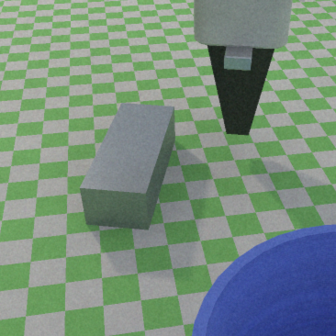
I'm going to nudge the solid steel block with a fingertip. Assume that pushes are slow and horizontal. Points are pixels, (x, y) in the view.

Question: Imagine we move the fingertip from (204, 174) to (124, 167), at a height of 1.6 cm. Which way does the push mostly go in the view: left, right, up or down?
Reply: left

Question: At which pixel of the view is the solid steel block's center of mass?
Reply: (133, 160)

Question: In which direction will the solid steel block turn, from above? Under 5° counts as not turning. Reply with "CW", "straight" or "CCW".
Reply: CW
